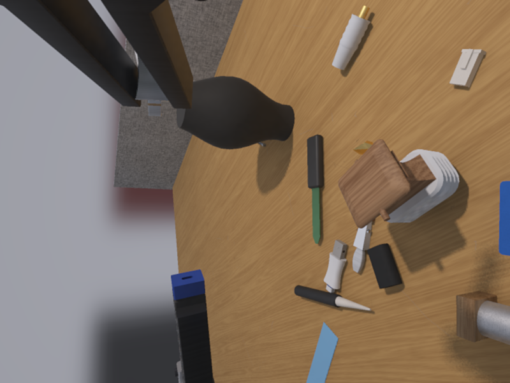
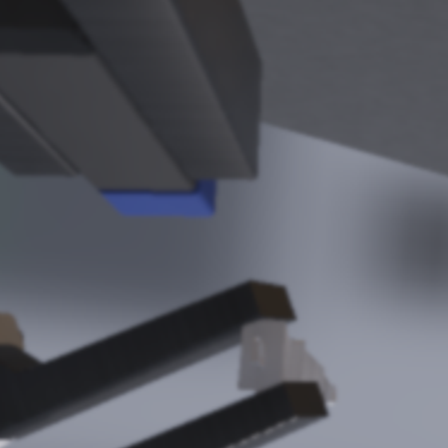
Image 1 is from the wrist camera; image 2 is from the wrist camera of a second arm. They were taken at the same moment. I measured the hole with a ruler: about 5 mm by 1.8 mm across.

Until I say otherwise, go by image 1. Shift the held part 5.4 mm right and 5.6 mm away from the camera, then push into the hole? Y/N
No. Tilt the held part's rear end 4° left, pivoting on its tip. Twist it 4° clockwise, as seen from its rear end. Then make that move, and slide it straight in.
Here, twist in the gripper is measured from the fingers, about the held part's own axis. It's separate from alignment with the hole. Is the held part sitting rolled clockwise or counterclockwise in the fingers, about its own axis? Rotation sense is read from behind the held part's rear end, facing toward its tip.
Counterclockwise
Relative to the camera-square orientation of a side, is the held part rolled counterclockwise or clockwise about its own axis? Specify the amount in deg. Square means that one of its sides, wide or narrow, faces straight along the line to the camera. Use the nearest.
Can't tell exactly from this view: probably between 7° clockwise and 29° counterclockwise. A closer look or another angle would help.
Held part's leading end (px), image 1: [155, 115]
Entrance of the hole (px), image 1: [187, 277]
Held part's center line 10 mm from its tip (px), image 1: [153, 86]
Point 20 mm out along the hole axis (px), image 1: [182, 235]
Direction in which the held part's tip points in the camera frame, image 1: [-0.04, 0.97, 0.25]
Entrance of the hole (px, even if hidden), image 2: [169, 154]
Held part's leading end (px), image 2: [255, 350]
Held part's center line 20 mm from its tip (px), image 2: [278, 367]
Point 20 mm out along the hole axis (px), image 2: [215, 217]
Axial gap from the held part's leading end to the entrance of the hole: 69.1 mm
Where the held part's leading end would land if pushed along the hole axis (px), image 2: [116, 206]
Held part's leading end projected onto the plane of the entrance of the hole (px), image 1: [174, 286]
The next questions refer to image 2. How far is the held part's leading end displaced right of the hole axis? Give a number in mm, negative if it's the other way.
-5.3
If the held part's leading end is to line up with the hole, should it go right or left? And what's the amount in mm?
5.3 mm right
